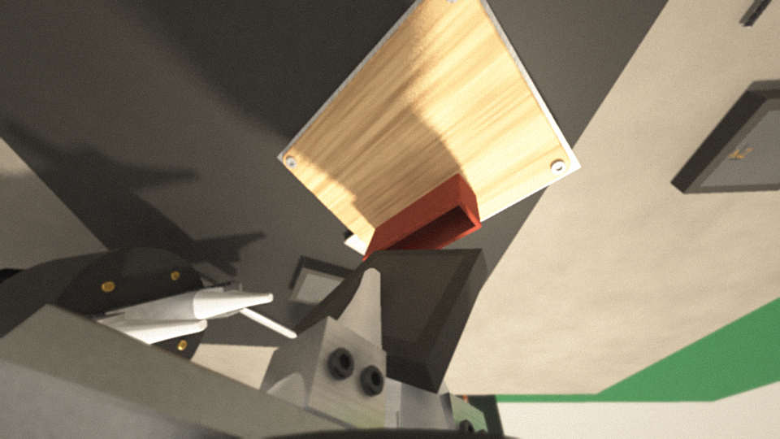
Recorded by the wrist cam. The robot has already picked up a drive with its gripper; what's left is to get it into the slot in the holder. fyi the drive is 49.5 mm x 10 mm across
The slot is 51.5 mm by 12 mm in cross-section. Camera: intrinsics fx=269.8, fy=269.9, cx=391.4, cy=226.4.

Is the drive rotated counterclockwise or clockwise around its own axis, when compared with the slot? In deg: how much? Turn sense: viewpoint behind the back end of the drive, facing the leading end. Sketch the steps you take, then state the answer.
Across its leading end, its midline runs from (421, 249) to (428, 269)
Matched to the slot, that would run from (418, 249) to (431, 269)
So it's rolled about 19° clockwise
Answer: Clockwise, 19 deg
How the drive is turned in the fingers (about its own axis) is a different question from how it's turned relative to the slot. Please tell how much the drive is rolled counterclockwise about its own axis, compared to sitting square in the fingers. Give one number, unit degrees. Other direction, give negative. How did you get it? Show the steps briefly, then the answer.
Across its leading end, its midline runs from (421, 249) to (428, 269)
Square in the fingers, that would run from (419, 249) to (431, 269)
So it's rolled about 15° clockwise
Answer: -15
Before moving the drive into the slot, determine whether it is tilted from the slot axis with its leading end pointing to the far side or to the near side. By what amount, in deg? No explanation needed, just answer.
0 deg
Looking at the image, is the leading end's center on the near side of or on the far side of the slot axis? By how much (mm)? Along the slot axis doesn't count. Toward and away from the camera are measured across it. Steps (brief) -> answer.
Leading end at (425, 259), slot at (416, 244)
Gap along the axis ≈ 8.3 mm
Pushed straight in, it lands at (426, 247)
Its miss has a component of 1.1 px to the far side
Scale that way ≈ 1.81 px/mm
Offset = 1.1 / 1.81 = 0.6 mm
Answer: Far side, 0.6 mm
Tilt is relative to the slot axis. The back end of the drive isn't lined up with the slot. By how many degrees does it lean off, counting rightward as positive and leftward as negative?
-20°
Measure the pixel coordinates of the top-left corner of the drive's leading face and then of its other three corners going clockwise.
(375, 250), (482, 247), (488, 271), (382, 268)
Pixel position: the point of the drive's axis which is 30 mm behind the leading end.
(388, 308)
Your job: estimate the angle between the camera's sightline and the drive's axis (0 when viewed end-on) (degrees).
43 deg
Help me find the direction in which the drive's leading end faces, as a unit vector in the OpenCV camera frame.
[0.50, -0.46, 0.74]
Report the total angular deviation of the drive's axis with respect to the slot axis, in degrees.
20 deg
